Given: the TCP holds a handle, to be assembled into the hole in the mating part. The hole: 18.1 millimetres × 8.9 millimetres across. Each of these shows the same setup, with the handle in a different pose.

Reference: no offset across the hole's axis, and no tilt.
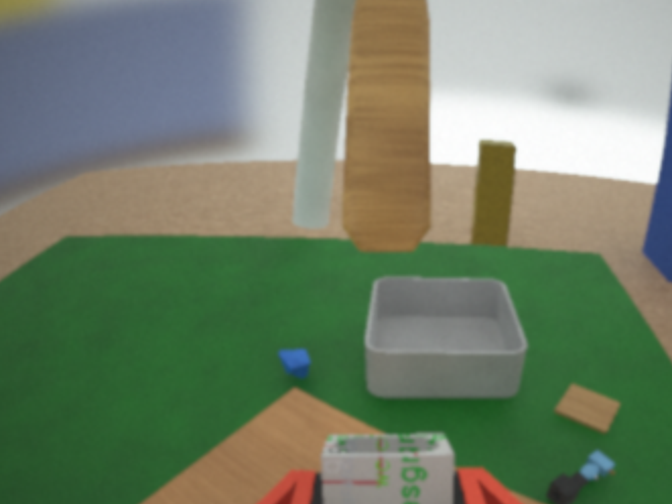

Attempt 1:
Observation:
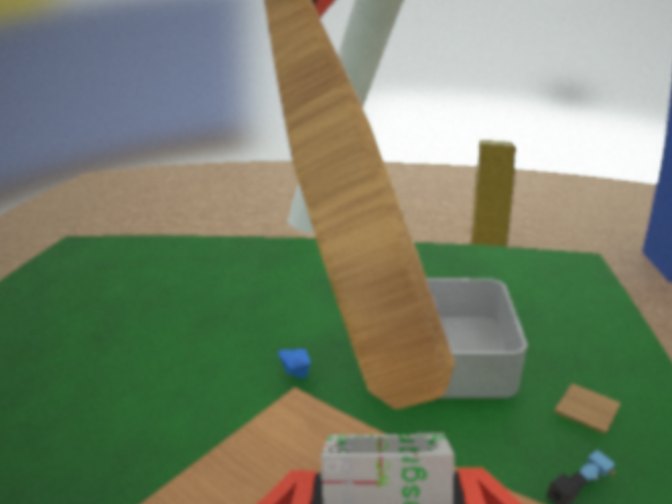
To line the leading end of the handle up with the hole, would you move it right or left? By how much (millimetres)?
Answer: Left, 5.5 mm
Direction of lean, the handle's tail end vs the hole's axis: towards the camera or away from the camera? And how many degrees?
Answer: Towards, 0.5°
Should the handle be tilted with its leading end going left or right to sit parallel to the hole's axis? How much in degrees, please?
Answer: Left, 19.4°
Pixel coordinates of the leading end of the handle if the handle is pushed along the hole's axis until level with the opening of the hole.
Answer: [419, 450]
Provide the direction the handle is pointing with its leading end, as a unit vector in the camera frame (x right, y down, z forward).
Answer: [0.33, 0.94, 0.01]

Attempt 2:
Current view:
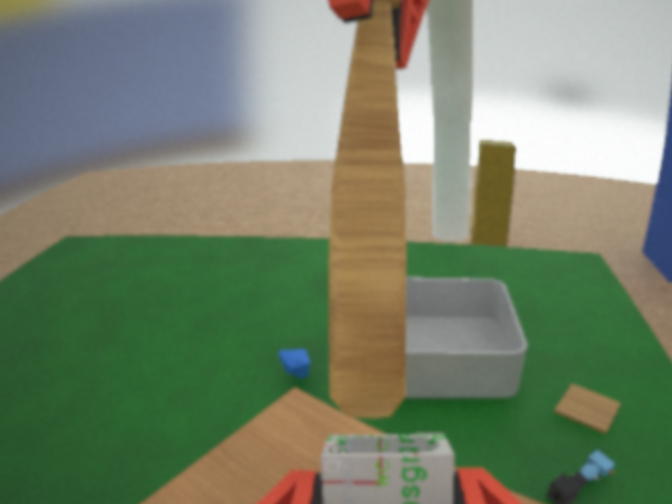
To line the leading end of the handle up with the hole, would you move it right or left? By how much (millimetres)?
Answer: Right, 3.3 mm
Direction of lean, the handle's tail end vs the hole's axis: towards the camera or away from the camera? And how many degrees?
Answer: Towards, 1.4°
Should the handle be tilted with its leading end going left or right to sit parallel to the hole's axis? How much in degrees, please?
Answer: 0.0°
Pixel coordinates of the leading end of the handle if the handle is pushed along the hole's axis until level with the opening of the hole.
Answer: [368, 423]
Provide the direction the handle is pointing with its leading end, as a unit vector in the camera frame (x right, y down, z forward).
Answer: [0.00, 1.00, 0.01]

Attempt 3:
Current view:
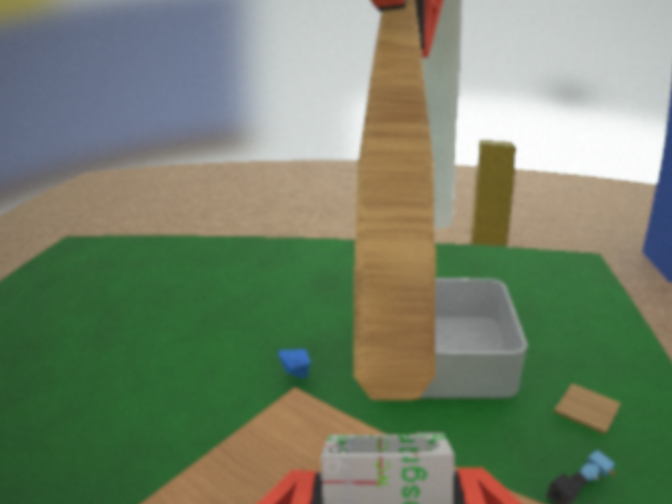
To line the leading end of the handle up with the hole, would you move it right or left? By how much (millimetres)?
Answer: Left, 1.6 mm
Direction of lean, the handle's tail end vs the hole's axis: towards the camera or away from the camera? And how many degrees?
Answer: Away, 3.4°
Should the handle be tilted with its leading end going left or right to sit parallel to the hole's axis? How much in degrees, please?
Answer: Left, 0.1°
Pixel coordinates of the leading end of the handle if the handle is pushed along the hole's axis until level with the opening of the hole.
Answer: [395, 431]
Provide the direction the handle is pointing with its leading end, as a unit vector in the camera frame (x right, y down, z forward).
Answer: [0.00, 1.00, -0.07]

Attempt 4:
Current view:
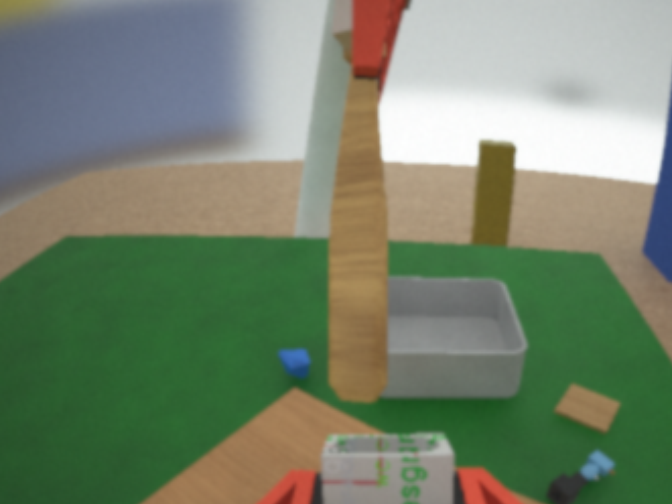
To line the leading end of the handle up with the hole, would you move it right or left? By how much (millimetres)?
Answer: Right, 5.6 mm
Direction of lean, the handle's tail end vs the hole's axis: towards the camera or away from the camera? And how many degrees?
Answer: Away, 2.0°
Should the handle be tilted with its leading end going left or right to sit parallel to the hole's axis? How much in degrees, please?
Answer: Left, 0.1°
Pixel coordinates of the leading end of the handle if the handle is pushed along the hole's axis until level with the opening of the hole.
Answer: [358, 402]
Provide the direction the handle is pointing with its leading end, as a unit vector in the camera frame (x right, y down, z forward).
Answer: [0.00, 1.00, -0.05]

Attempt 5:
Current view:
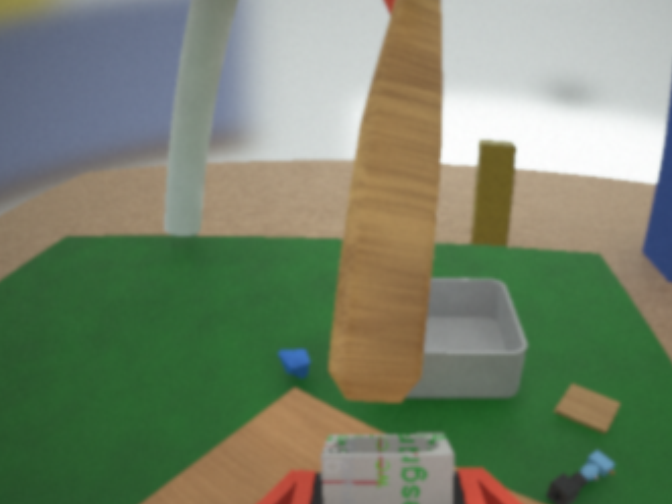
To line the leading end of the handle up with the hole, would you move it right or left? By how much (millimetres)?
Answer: Right, 2.1 mm
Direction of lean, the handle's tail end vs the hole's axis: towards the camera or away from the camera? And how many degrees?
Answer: Away, 4.4°
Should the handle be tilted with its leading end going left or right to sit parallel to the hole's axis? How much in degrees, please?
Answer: Right, 5.8°
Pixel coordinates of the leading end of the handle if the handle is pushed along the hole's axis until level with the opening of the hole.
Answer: [374, 454]
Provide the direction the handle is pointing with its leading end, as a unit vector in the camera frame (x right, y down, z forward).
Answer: [-0.10, 0.99, -0.10]

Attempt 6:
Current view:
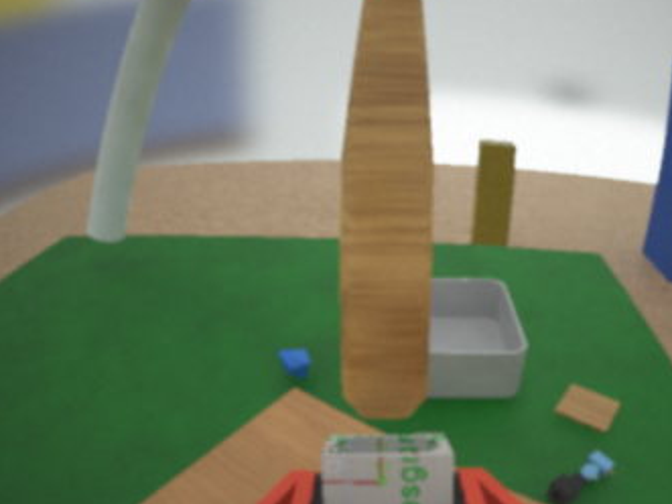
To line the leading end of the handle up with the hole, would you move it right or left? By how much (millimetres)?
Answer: Right, 0.2 mm
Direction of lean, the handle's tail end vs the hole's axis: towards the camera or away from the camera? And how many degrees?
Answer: Towards, 13.0°
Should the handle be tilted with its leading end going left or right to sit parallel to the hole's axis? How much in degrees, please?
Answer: Right, 0.3°
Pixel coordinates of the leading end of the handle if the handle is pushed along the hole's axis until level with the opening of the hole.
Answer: [385, 436]
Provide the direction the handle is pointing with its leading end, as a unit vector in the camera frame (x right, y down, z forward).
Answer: [-0.02, 0.98, 0.21]
